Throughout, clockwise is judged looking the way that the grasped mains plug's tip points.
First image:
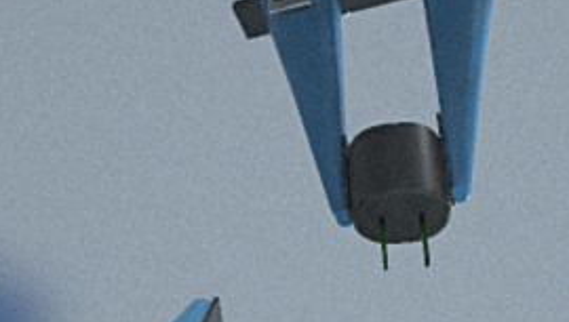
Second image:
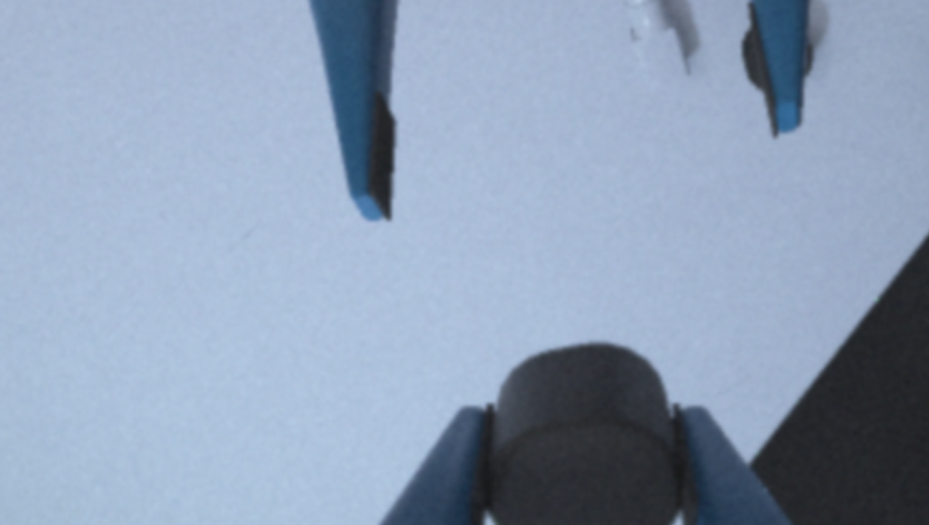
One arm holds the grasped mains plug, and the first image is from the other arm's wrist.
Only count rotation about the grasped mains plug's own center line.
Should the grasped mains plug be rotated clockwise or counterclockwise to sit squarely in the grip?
Clockwise
